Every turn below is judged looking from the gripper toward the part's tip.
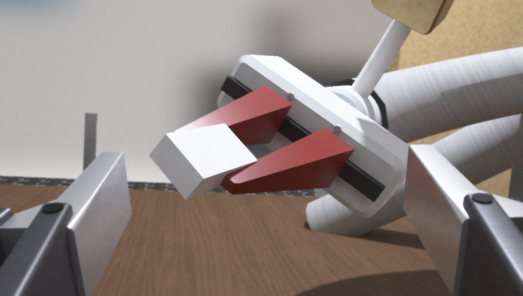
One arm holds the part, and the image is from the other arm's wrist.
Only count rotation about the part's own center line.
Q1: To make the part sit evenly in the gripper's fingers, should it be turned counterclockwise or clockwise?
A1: clockwise
